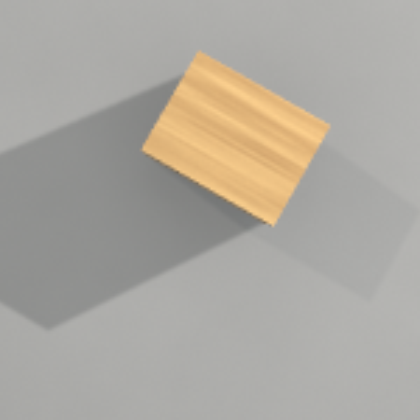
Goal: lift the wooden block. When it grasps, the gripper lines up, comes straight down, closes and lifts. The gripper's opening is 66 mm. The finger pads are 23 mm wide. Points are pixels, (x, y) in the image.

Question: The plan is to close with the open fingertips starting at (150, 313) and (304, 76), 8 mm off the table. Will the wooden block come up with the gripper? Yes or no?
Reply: Yes
